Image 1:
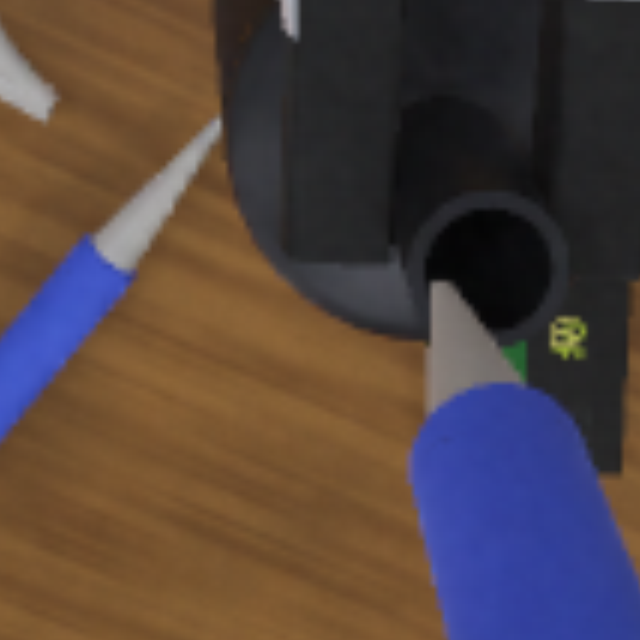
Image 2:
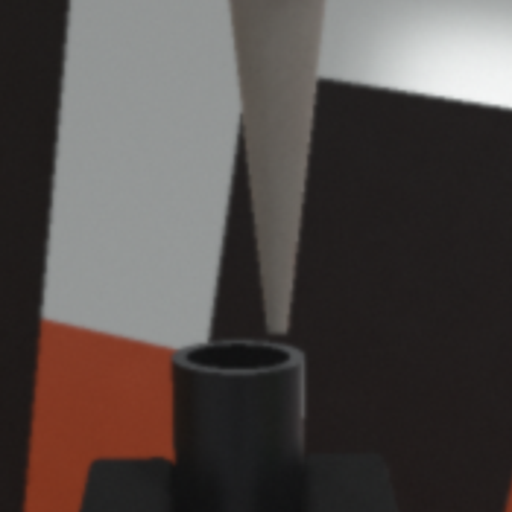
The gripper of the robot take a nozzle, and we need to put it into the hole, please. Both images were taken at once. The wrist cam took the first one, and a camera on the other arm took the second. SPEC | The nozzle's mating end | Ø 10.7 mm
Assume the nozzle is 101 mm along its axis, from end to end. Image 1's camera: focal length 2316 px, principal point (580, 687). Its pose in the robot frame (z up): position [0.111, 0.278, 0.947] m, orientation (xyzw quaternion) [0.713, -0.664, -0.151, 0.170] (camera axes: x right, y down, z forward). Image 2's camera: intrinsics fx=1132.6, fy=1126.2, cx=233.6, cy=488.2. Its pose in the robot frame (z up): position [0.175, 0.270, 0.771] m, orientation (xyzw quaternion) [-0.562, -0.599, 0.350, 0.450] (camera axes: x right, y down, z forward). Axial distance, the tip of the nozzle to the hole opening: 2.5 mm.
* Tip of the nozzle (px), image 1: (442, 291)
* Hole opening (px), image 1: (488, 271)
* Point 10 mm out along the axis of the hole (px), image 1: (502, 304)
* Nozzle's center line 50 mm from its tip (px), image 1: (518, 532)
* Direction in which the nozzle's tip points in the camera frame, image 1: [-0.16, -0.49, 0.86]
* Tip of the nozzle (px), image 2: (277, 331)
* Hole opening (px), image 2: (238, 356)
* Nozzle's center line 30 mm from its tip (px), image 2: (277, 48)
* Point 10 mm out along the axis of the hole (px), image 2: (238, 267)
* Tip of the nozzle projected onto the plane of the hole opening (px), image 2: (277, 353)
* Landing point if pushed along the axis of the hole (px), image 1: (439, 283)

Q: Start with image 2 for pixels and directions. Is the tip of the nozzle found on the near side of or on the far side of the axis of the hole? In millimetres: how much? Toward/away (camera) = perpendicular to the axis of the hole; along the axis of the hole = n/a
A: Far side, 1.5 mm

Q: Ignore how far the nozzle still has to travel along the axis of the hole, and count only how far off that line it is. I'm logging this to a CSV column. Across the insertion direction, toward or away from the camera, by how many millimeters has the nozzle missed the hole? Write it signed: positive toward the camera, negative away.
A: -1.5

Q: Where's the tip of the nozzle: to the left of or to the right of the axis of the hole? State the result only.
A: Right

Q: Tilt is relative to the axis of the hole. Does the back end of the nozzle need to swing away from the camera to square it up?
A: No

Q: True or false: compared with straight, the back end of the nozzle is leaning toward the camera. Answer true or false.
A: false
